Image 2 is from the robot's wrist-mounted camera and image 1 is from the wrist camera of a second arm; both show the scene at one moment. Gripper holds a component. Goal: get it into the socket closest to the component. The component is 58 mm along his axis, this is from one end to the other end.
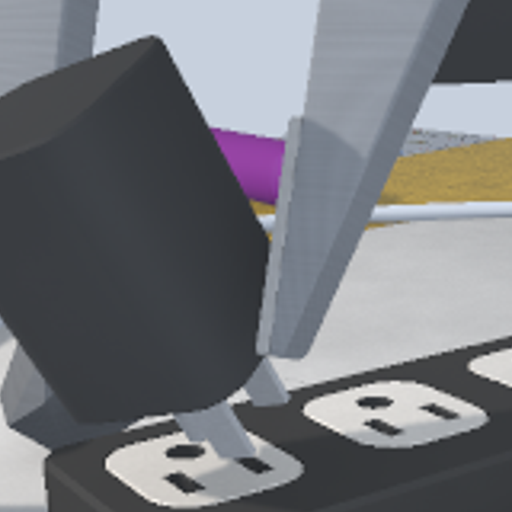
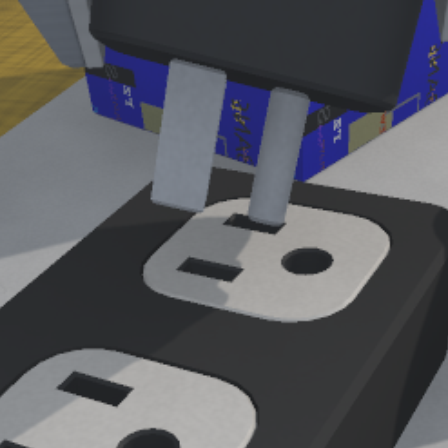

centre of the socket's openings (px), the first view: (202, 462)
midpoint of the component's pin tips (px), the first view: (231, 432)
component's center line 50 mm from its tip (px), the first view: (61, 157)
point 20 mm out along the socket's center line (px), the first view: (195, 344)
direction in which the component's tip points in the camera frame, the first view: [0.44, 0.73, 0.52]
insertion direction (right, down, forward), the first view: [0.03, 0.91, 0.40]
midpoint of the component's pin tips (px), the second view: (219, 212)
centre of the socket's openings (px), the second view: (266, 252)
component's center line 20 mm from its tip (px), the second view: (252, 30)
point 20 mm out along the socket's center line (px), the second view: (256, 90)
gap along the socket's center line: 6 mm
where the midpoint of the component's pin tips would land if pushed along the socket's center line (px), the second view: (224, 256)
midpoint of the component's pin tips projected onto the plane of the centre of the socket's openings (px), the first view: (233, 468)

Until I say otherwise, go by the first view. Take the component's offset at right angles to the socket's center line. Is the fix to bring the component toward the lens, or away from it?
Away from the lens, 3 mm.

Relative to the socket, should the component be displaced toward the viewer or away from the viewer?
Away from the viewer

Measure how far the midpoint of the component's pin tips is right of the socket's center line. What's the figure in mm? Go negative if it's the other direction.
5

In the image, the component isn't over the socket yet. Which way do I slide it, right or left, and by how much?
Left, 5 mm

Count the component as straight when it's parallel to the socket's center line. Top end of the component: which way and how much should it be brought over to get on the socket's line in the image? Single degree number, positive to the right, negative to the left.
25°

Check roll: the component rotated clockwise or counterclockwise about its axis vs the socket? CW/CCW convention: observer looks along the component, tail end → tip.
counterclockwise

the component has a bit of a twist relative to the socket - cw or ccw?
ccw

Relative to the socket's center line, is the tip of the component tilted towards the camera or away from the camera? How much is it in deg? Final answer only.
away, 10°

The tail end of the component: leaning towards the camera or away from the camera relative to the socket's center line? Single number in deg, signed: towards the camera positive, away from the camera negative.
10
